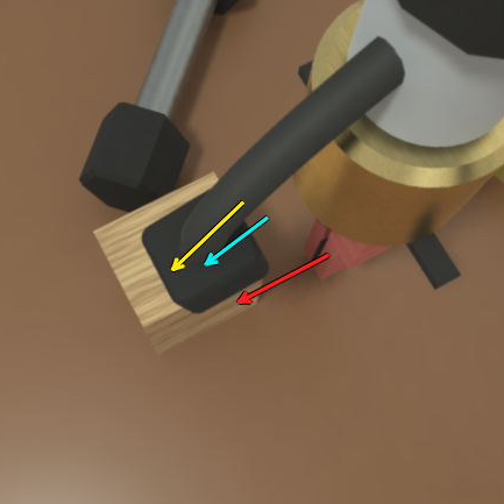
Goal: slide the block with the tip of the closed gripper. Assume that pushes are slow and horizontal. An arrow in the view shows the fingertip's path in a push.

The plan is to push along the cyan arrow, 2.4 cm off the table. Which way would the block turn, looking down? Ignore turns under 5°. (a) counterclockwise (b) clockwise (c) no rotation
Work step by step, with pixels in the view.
The push goes from (266, 218) to (206, 263).
In the view, it goes mostly left.
The center of mass is at (183, 271). Projected to the push's height, it's at (184, 279).
The push's line passes through the center of mass.
Pushing left, through the center of mass, slides it with almost no turn.
Answer: c
